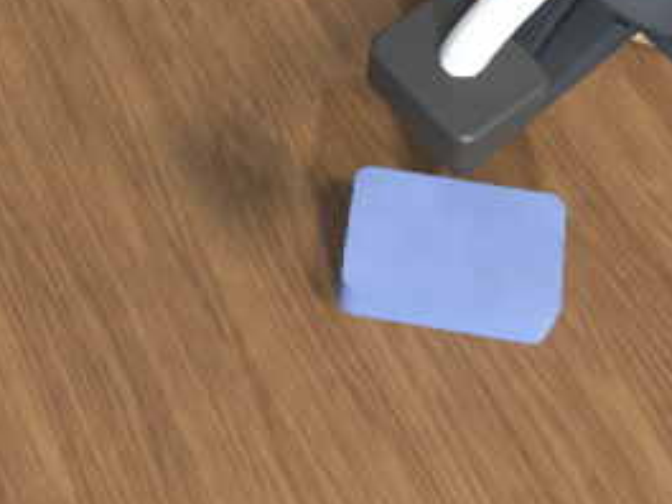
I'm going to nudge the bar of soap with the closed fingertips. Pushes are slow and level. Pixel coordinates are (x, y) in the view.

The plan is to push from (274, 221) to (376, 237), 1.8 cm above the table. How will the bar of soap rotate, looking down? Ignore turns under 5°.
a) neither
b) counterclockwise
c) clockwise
a
